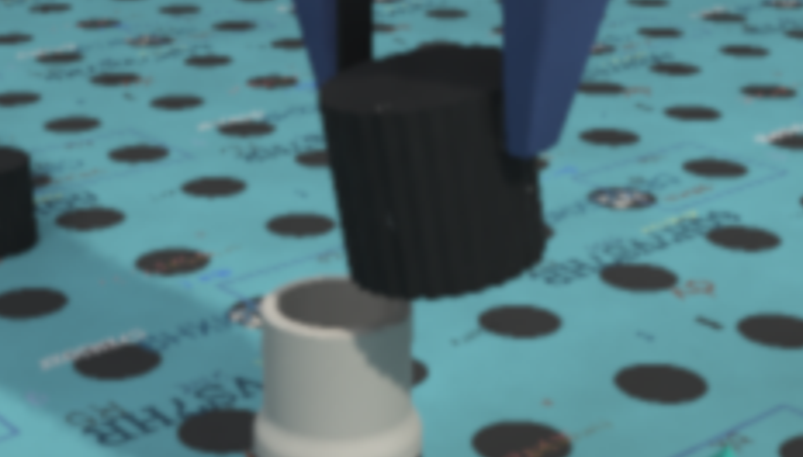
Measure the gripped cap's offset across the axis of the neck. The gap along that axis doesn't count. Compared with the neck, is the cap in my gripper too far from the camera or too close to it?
It's too close to the camera.

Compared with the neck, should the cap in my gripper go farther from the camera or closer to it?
It should go farther from the camera.

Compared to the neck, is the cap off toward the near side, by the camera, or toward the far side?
Toward the near side, 7.7 mm.

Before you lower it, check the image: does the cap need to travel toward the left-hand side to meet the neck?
Yes

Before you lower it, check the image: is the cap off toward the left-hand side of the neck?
No

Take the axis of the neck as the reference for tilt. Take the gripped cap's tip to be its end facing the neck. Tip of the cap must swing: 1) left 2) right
1

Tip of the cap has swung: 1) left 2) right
2

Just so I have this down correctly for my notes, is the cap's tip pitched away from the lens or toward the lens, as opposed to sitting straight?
Away

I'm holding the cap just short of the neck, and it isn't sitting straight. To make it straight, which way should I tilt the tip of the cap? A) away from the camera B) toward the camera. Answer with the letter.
B

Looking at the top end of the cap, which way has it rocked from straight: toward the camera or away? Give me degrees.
Toward the camera, 2°
